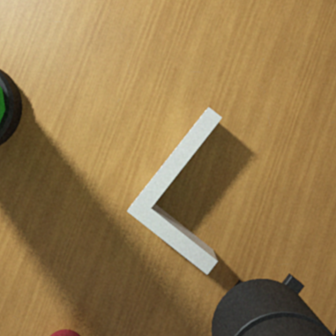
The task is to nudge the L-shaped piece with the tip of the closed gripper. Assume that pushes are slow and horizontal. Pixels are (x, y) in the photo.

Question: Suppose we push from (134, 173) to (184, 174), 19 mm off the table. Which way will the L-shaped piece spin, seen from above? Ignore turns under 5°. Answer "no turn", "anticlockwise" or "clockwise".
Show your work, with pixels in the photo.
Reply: In the photo, it goes mostly right.
The center of mass is at (176, 191).
The push's line passes above the center of mass.
Pushing right, above the center of mass, turns it clockwise.
Answer: clockwise
